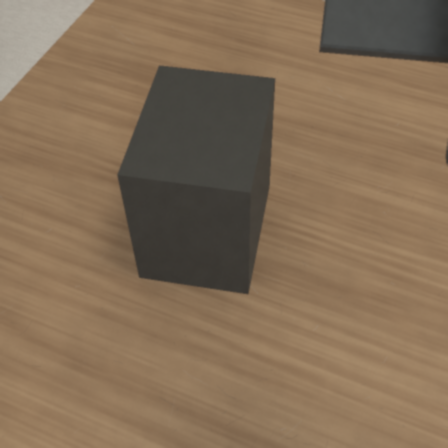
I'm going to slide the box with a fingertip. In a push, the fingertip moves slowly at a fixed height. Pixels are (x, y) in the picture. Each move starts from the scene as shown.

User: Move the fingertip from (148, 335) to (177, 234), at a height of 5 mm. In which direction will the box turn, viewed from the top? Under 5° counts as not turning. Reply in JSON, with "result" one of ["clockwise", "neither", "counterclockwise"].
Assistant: {"result": "clockwise"}

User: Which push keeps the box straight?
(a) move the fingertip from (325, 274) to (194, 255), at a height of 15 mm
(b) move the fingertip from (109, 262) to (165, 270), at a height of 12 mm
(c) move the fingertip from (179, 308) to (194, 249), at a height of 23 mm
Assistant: (c)

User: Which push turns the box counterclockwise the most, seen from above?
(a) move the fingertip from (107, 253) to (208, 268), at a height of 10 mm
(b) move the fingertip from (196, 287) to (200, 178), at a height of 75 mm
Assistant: (a)
